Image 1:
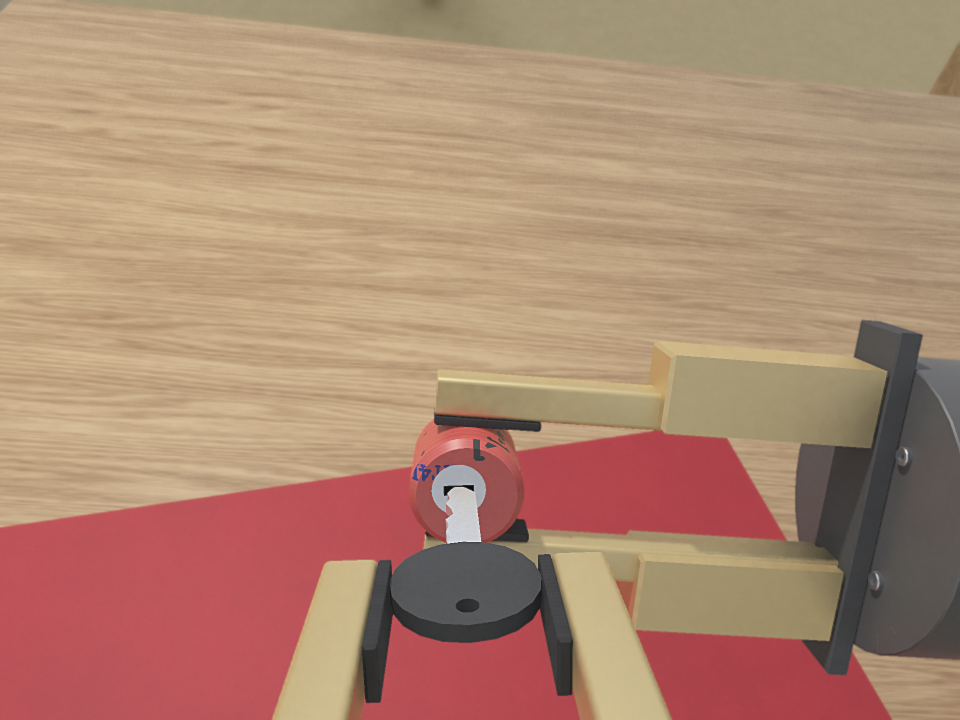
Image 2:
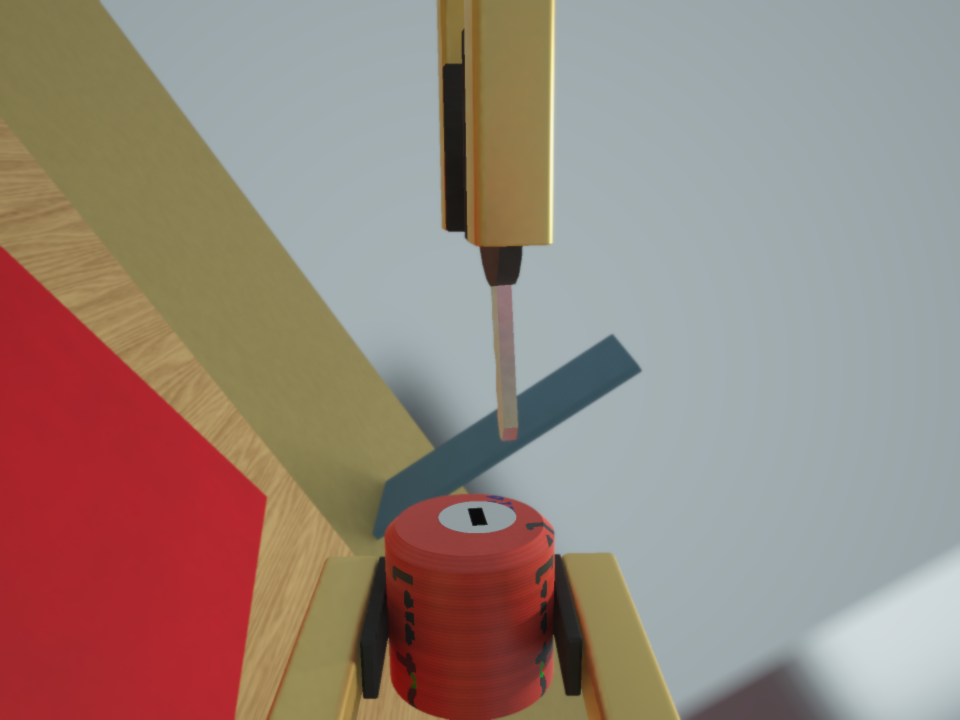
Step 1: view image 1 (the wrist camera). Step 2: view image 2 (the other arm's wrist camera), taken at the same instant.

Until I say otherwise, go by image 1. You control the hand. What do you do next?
Swing the held part's back end 2.7° nearer to the camera, pivoting on its leading end. Shift the held part 5.3 mm further from the camera. Then push it straight in.
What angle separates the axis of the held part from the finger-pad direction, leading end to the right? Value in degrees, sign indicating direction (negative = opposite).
-1.3
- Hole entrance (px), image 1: (458,490)
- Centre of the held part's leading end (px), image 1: (458,491)
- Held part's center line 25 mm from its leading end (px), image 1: (462,548)
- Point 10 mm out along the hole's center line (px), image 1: (459,507)
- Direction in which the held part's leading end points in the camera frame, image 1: [-0.05, -0.28, 0.96]
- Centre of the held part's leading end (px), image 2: (507,438)
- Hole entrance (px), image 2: (477,516)
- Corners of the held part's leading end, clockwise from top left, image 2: (499,436), (513,435), (516,439), (502,441)
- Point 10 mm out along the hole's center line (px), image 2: (476,460)
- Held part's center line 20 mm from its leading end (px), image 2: (502,319)
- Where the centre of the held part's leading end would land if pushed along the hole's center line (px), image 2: (508,514)
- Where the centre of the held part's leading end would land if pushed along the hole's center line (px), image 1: (458,469)
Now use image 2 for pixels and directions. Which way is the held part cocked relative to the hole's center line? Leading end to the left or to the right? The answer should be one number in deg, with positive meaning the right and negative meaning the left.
2.5
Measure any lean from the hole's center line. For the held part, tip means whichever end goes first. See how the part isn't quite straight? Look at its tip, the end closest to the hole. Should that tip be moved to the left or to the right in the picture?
Left
